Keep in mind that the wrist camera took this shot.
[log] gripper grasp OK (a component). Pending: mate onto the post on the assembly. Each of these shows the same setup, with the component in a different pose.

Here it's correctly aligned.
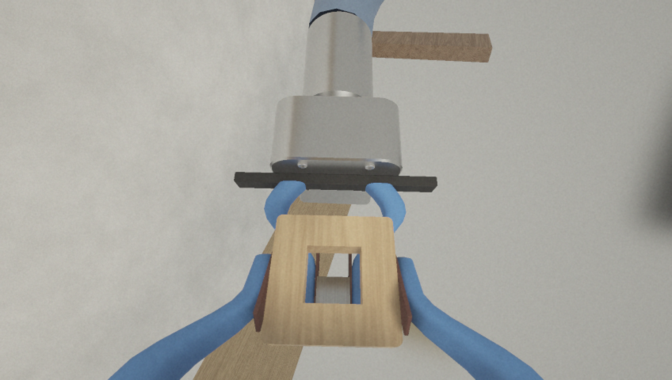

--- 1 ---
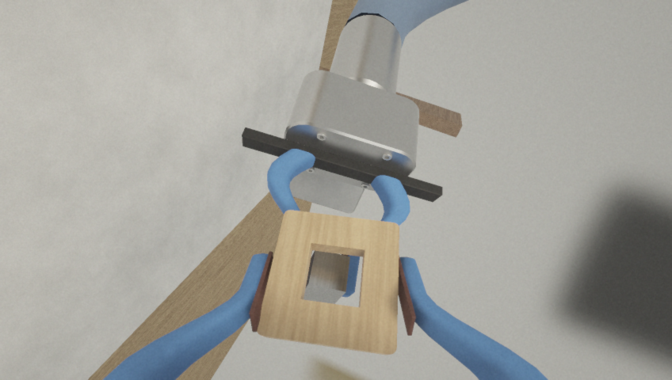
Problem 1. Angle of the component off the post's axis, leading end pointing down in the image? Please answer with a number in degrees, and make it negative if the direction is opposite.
-6
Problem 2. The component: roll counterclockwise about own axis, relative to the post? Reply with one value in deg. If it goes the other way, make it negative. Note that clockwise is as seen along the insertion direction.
2
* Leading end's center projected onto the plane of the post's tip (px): (328, 286)

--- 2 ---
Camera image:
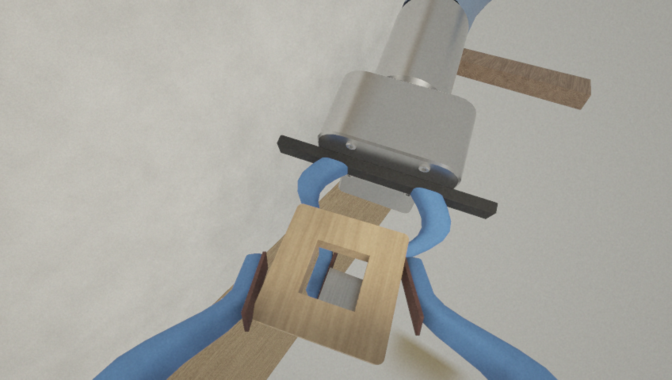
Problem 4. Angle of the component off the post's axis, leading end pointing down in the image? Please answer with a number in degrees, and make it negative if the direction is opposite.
1
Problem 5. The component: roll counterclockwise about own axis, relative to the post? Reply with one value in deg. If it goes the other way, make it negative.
2
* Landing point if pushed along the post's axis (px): (334, 284)

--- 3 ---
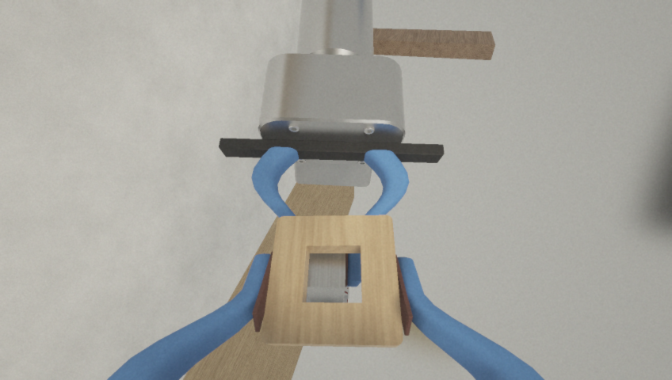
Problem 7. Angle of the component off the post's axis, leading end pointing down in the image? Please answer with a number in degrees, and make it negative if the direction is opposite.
2
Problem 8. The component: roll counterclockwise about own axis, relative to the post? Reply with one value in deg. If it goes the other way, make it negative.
0
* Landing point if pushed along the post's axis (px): (334, 282)

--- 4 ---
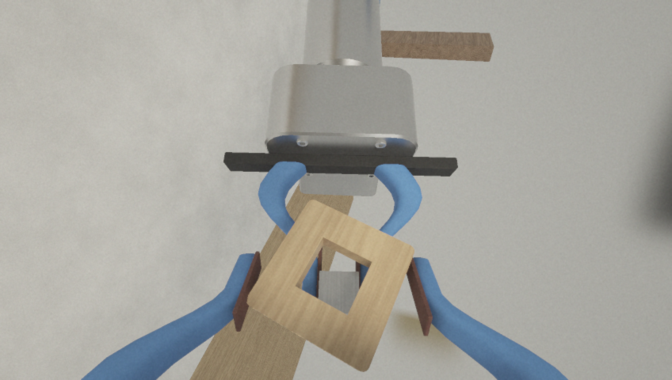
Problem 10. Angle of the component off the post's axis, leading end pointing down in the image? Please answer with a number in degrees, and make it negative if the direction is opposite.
-1
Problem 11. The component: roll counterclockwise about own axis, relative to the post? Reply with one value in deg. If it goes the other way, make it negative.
-26
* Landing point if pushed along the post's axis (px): (334, 281)

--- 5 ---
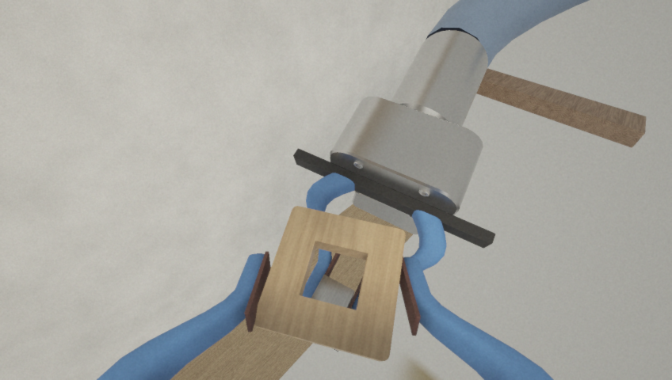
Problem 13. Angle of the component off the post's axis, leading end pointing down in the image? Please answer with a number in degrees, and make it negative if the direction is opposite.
-2
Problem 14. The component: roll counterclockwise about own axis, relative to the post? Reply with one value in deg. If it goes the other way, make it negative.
14
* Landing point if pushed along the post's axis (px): (333, 292)

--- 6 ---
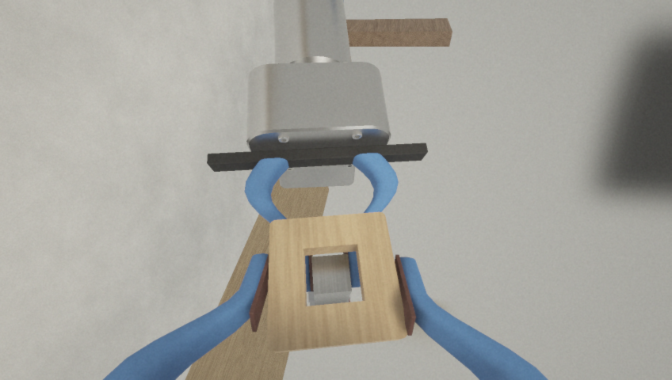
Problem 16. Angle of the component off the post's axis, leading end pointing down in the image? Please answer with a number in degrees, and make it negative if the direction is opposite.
1
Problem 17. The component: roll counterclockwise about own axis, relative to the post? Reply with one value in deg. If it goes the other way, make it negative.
0
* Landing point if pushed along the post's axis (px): (331, 285)
